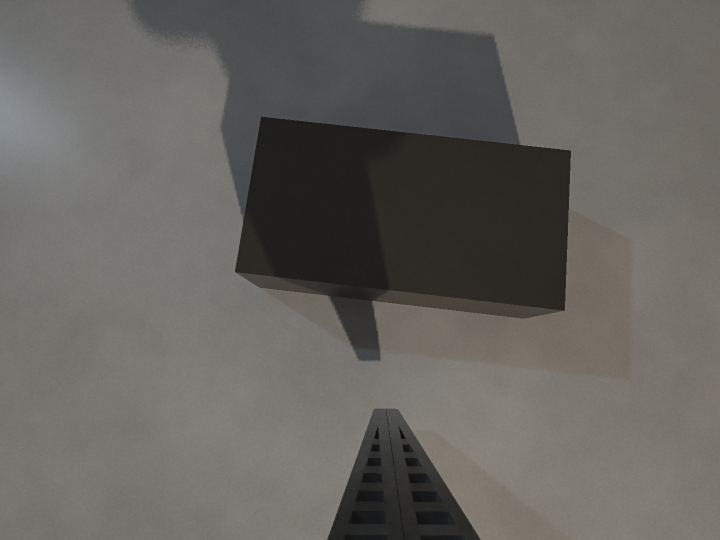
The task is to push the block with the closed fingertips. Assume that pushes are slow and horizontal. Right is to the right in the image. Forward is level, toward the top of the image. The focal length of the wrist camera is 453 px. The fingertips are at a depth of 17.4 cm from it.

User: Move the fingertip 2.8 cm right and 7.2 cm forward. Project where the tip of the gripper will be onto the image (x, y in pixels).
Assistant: [452, 234]

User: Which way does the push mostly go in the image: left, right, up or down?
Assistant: up

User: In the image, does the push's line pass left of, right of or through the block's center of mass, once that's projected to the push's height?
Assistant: Right of it

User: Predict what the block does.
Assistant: It slides, and turns counterclockwise by about 25° (seen from above).
